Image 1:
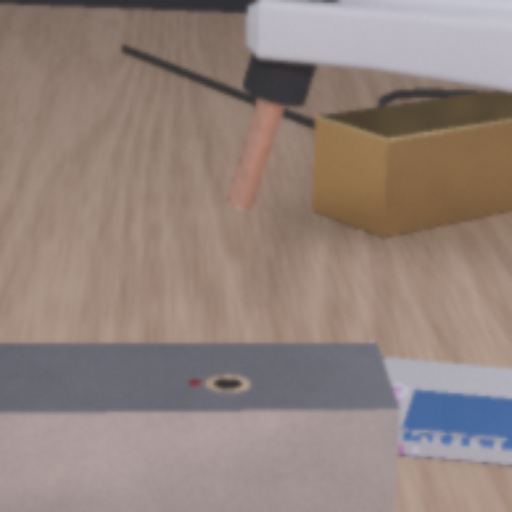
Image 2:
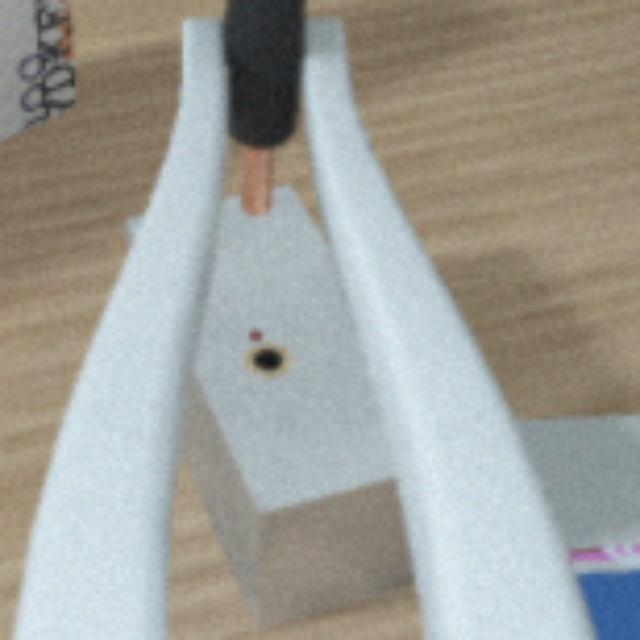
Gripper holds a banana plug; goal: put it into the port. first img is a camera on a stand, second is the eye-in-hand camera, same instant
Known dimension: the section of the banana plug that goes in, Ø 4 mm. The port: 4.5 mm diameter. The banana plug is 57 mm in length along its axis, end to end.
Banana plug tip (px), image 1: [239, 206]
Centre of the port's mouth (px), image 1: [228, 383]
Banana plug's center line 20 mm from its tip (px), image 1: [277, 81]
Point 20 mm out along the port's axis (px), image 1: [230, 260]
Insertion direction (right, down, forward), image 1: [-0.07, 0.95, 0.32]
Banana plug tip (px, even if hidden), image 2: [256, 207]
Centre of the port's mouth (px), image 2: [268, 360]
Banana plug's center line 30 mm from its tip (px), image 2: [263, 55]
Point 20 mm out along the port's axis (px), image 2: [271, 252]
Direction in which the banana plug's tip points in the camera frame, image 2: [0.00, 0.72, 0.70]
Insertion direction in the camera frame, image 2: [0.00, 0.87, 0.49]
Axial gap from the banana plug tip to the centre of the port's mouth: 29.2 mm
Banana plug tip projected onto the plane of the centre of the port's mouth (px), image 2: [252, 369]
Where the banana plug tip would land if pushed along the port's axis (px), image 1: [235, 390]

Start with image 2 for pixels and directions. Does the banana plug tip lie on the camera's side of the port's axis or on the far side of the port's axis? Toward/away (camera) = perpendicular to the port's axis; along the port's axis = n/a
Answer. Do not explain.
Camera's side

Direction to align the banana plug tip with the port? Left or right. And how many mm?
Right, 2.2 mm

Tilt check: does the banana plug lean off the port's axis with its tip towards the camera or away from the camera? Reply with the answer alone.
Away

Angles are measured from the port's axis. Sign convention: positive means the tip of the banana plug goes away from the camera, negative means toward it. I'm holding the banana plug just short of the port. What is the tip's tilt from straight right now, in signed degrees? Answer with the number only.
15
